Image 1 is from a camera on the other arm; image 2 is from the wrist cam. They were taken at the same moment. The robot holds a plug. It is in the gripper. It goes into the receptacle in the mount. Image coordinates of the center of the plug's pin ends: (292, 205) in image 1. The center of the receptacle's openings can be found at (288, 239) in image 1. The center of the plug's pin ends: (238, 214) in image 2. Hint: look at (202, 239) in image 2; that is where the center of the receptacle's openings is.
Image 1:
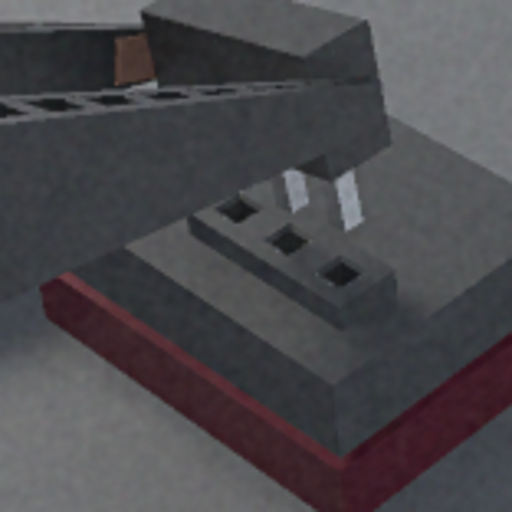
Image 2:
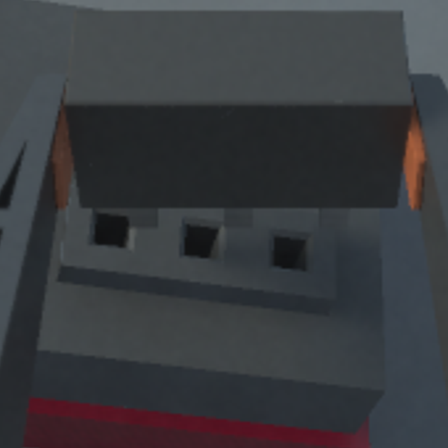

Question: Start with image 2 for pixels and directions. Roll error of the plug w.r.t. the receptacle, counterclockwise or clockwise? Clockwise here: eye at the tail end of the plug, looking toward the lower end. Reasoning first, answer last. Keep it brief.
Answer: Across its lower end, its midline runs from (130, 214) to (347, 214)
Matched to the receptacle, that would run from (130, 211) to (347, 218)
So it's rolled about 2° counterclockwise
Final answer: counterclockwise
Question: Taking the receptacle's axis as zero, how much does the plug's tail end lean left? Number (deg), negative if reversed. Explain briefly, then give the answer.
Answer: Lower end at (238, 214)
30 mm back along its center line: (238, 71)
If it were straight, that would be at (289, 84)
The difference has a component of 52.4 px left
At about 9.06 px/mm, that's 52.4 / 9.06 = 5.8 mm
Its tail end leans asin(5.8 / 30) = 11° that way, so its lower end points right
Final answer: 11
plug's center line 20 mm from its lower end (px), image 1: (267, 91)
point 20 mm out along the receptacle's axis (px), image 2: (230, 162)
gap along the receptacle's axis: 9.2 mm
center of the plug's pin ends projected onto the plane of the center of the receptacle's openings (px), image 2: (225, 248)
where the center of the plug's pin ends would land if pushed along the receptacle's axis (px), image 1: (298, 250)
